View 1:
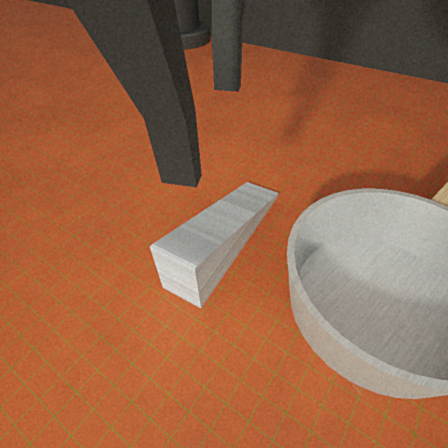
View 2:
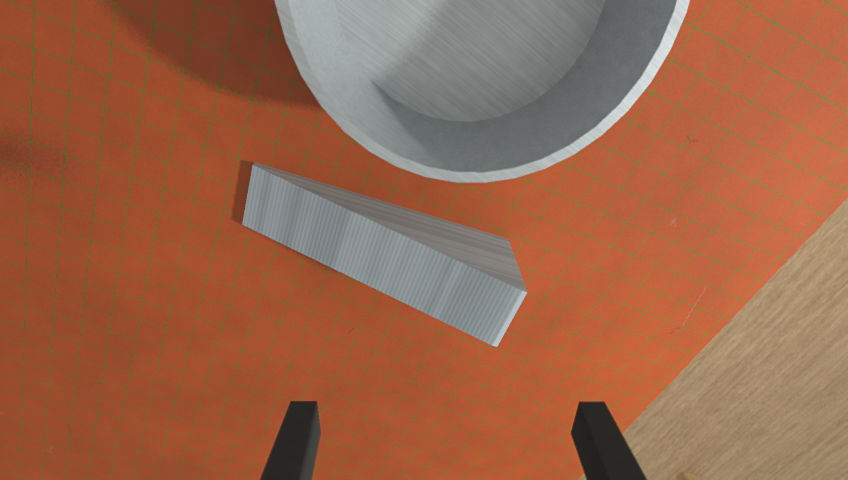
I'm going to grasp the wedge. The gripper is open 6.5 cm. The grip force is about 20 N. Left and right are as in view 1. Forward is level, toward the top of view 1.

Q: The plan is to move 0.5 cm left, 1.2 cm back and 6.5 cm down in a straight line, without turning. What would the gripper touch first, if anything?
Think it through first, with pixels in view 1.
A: Path of the gripper's tip: (209, 124) to (205, 247)
Height above the table: 9.7 cm to 3.1 cm
Nothing is in the way.
Answer: Nothing
